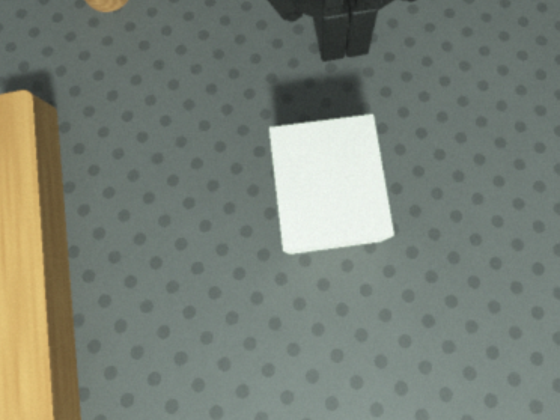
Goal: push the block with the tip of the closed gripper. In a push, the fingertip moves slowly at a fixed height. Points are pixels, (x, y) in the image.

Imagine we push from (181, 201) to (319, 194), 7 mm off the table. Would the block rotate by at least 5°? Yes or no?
No
